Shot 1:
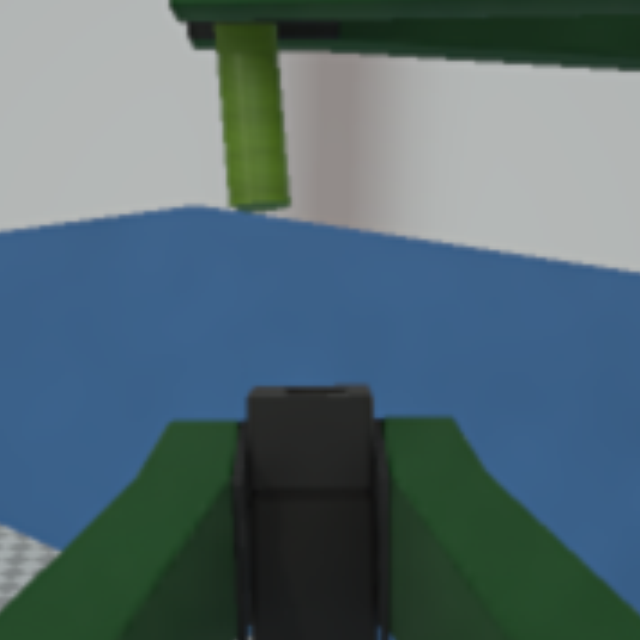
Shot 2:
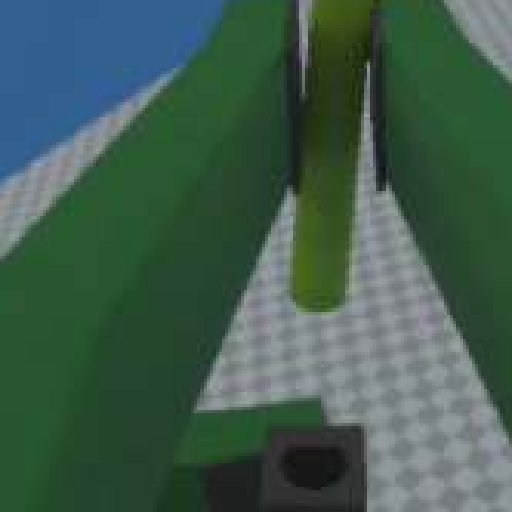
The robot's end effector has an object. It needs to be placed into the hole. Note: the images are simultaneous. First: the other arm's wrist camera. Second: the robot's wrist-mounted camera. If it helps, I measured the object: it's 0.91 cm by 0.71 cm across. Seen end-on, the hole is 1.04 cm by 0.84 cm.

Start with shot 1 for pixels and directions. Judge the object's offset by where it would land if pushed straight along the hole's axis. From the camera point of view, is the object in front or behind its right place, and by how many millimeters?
Behind, 1 mm

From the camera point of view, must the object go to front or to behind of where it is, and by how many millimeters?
To front, 1 mm

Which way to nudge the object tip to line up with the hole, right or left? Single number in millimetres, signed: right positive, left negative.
6

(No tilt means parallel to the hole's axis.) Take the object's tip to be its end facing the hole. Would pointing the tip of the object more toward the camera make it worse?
Yes

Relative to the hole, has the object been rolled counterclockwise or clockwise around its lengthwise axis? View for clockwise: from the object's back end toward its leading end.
clockwise
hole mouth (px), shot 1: (309, 390)
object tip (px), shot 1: (256, 207)
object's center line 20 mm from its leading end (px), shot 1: (244, 58)
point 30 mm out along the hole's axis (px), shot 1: (305, 162)
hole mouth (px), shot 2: (314, 461)
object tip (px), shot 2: (317, 295)
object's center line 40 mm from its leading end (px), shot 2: (338, 47)
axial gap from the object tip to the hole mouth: 24 mm
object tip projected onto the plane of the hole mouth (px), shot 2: (318, 429)
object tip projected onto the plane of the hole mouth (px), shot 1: (260, 391)

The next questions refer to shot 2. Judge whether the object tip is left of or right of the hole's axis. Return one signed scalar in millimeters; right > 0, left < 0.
1

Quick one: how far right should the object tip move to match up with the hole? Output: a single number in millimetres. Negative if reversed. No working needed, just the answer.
-1

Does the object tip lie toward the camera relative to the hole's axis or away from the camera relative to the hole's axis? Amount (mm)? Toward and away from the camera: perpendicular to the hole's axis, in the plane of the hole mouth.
away, 6 mm

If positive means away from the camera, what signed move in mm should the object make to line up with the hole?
-6 mm
